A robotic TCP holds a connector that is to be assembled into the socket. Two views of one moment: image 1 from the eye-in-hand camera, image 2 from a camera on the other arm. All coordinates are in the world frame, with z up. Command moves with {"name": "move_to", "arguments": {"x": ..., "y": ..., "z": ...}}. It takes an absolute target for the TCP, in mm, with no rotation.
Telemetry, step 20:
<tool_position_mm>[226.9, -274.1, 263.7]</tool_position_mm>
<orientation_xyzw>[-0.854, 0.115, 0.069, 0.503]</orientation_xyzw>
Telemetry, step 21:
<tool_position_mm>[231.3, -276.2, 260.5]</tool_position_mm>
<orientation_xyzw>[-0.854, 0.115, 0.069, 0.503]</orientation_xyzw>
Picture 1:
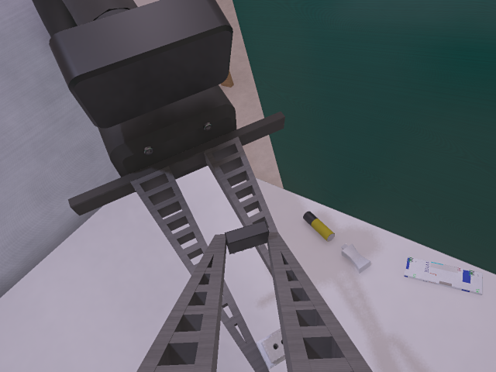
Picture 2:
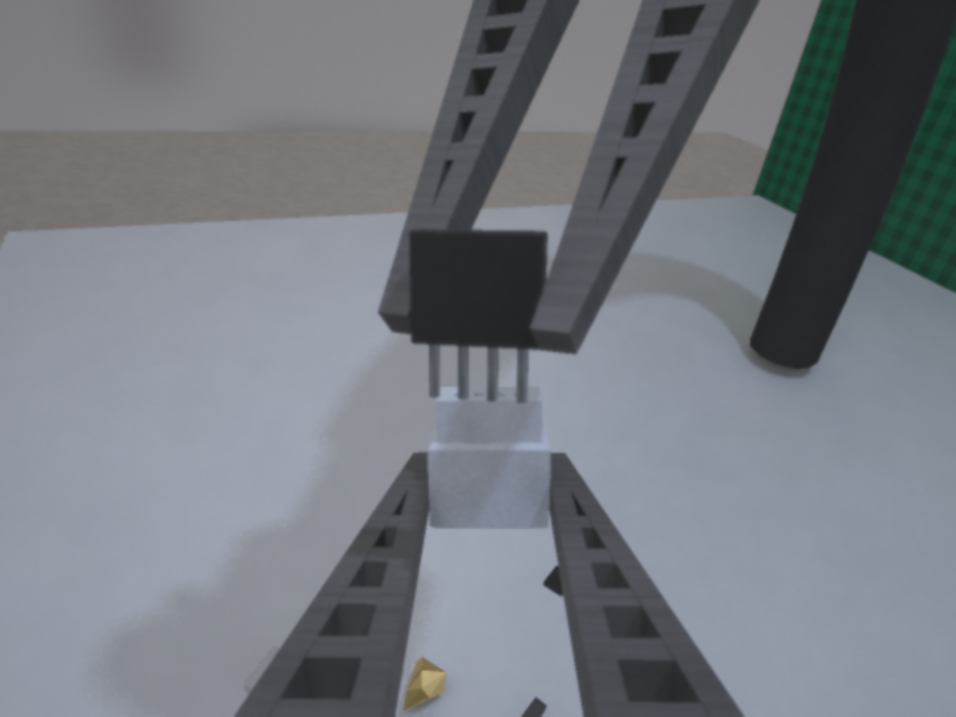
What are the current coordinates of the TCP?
[231.3, -276.2, 260.5]
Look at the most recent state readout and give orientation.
[-0.854, 0.115, 0.069, 0.503]
